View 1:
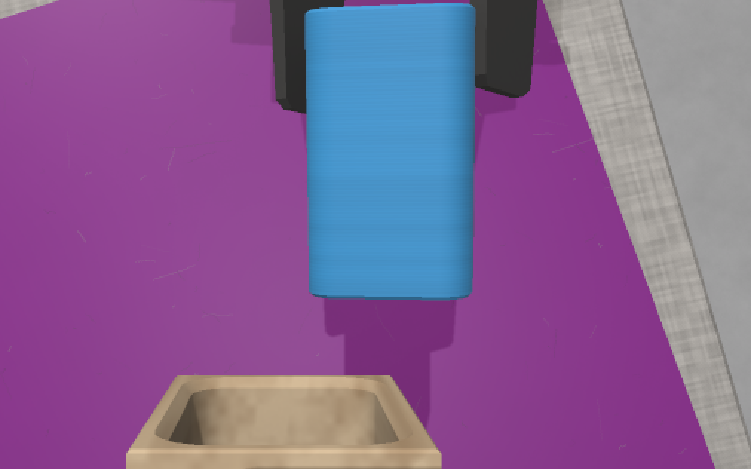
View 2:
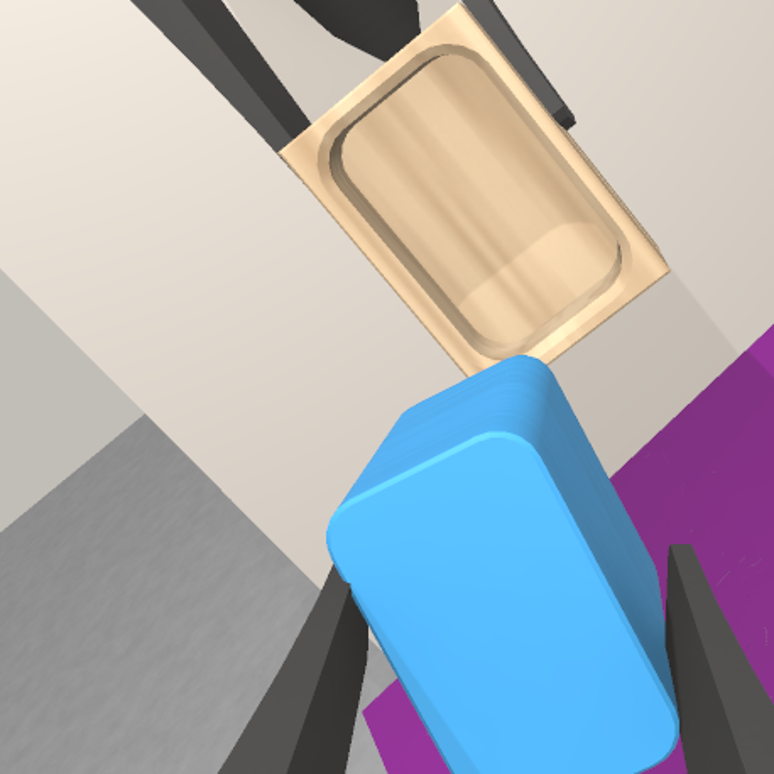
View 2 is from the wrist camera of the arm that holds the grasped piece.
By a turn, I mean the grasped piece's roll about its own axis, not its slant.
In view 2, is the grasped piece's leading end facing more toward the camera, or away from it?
Away

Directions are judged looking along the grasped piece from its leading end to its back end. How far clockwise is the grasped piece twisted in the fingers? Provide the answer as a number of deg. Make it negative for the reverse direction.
28

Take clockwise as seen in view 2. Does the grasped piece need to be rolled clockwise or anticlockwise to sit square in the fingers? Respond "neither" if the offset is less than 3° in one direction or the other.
Clockwise

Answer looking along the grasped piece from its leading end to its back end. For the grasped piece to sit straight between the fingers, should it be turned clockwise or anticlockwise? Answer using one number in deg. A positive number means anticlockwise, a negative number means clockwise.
28

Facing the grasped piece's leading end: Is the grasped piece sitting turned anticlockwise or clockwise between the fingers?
Clockwise
